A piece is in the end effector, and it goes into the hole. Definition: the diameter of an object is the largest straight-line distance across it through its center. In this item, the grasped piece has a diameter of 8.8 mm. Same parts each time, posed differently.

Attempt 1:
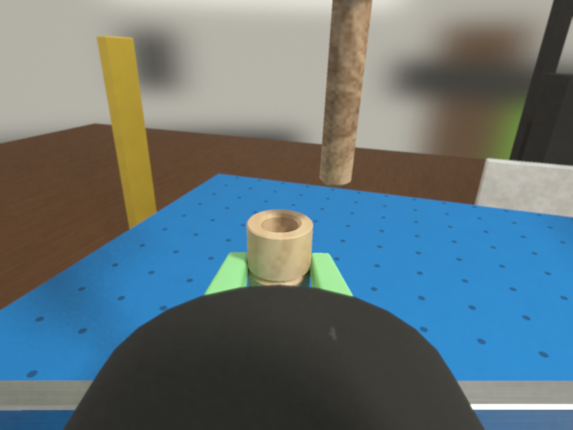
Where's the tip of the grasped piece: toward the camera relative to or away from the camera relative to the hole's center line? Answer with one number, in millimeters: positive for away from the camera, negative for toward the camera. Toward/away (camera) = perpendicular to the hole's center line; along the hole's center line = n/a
-2.2
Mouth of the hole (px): (279, 222)
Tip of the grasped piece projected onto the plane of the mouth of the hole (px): (331, 228)

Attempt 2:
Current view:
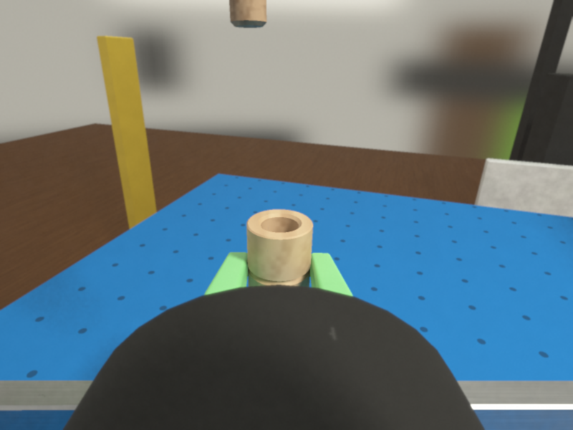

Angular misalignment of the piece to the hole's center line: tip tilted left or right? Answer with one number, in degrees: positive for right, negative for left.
1.3
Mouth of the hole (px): (279, 222)
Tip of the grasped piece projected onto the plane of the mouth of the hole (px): (252, 222)

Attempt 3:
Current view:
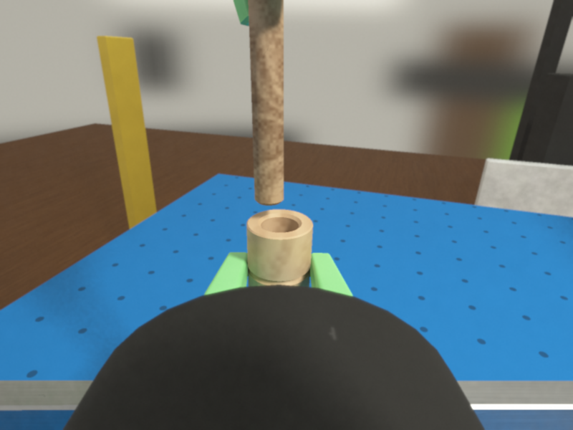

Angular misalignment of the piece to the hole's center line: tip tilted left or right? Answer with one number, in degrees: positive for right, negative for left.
1.0

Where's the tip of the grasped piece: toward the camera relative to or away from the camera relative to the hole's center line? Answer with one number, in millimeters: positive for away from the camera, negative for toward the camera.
2.7
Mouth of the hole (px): (279, 222)
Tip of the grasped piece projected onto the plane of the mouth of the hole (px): (269, 218)

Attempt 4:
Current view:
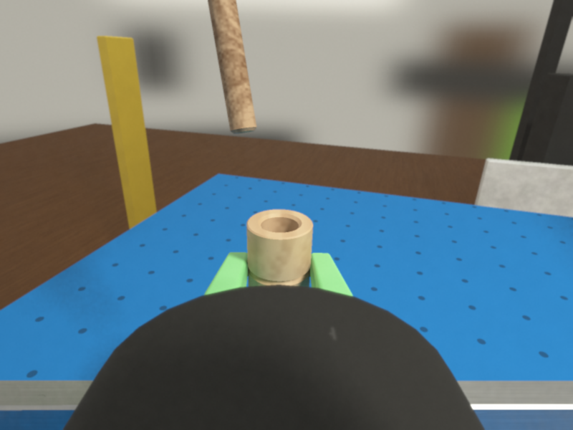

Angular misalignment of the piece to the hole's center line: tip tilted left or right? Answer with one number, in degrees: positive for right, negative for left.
8.9

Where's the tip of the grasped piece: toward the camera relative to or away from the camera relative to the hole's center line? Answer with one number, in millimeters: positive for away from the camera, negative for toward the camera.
21.3
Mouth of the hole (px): (279, 222)
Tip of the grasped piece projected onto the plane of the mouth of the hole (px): (245, 196)
